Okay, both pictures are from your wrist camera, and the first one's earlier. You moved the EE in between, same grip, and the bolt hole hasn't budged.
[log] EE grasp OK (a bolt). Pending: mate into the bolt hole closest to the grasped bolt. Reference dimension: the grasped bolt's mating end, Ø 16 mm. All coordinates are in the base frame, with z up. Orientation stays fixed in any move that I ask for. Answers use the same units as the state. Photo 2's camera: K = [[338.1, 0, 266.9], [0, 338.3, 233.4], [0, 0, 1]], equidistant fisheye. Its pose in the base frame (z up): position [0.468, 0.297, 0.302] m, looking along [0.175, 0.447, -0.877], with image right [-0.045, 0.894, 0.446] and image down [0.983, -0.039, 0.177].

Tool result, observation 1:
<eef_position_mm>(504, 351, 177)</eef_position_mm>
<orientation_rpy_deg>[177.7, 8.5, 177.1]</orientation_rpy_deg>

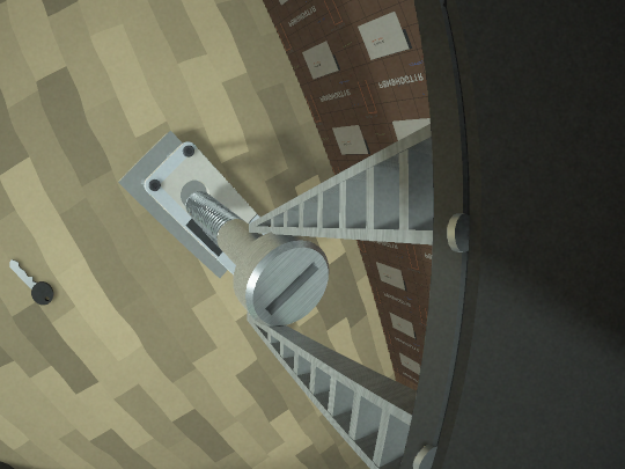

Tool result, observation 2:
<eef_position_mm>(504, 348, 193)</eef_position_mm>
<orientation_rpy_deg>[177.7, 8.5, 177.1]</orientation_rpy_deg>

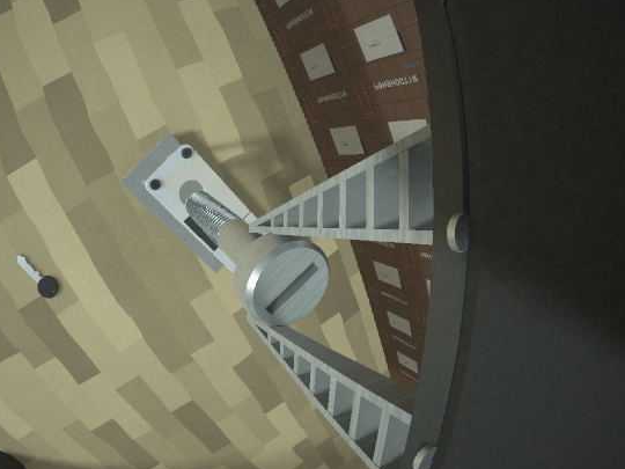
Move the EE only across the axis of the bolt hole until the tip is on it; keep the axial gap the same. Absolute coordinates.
(500, 352, 193)
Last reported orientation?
[177.7, 8.5, 177.1]
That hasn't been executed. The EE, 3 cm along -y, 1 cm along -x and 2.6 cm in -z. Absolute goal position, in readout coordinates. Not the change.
(494, 318, 167)
